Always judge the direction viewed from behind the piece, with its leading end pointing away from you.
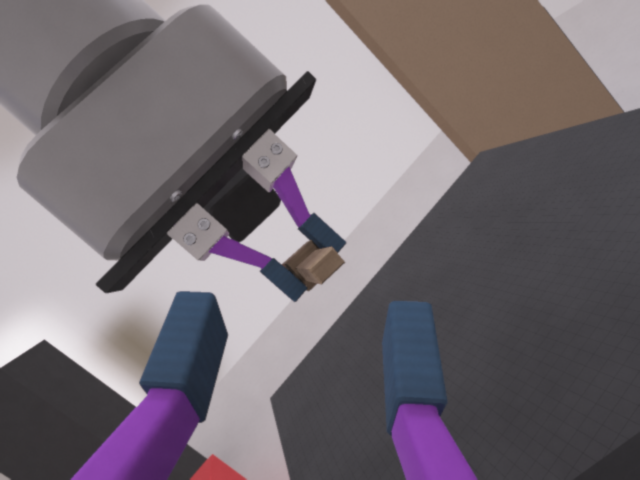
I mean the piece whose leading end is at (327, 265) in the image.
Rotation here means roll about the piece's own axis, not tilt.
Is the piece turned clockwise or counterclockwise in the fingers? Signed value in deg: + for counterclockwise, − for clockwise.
+6.5
